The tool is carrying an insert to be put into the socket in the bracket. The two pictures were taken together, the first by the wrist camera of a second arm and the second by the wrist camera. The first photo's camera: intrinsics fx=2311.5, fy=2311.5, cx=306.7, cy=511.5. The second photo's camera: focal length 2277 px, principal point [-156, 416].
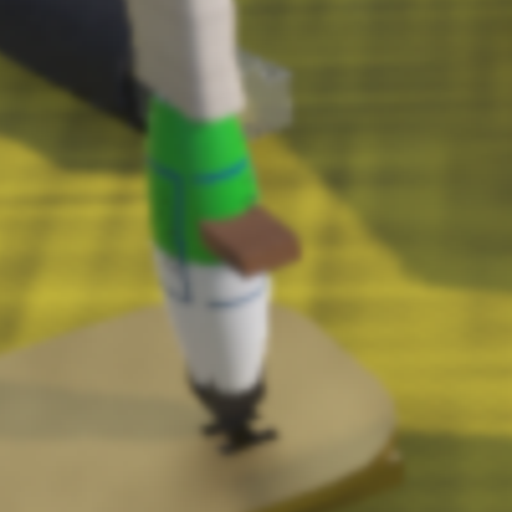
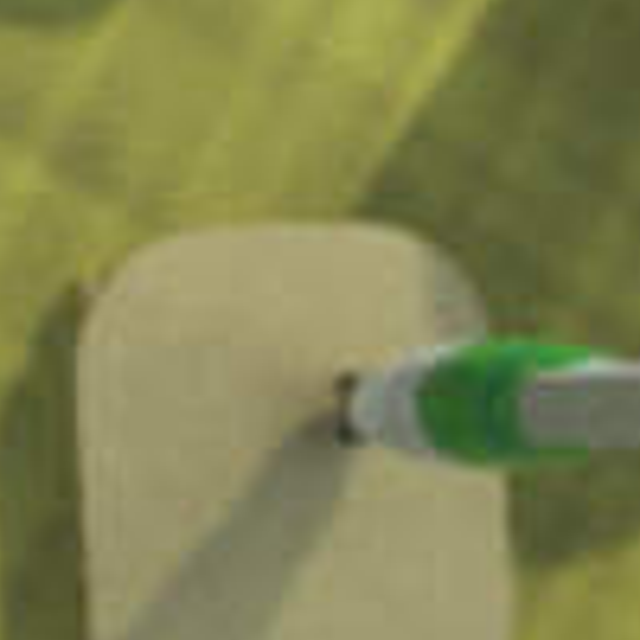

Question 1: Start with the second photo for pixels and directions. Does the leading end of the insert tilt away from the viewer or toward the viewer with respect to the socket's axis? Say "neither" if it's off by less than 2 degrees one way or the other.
neither

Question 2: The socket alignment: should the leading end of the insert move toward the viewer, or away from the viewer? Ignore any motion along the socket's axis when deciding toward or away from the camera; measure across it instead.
Away

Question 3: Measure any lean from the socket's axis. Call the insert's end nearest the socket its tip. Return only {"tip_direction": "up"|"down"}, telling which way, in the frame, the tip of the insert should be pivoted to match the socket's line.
{"tip_direction": "down"}

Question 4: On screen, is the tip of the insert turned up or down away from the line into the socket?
up
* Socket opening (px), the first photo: [239, 432]
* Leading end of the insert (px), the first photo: [230, 415]
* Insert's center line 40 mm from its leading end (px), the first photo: [179, 12]
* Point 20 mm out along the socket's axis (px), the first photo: [221, 241]
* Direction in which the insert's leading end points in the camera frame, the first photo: [0.09, 0.80, 0.59]
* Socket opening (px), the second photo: [370, 407]
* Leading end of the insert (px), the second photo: [359, 408]
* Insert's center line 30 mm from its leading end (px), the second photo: [575, 403]
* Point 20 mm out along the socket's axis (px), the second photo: [504, 396]
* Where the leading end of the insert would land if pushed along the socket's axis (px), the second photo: [353, 409]
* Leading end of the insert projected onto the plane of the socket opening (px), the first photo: [231, 425]

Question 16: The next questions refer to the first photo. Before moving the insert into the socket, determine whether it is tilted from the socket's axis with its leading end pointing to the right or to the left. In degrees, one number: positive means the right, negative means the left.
+1
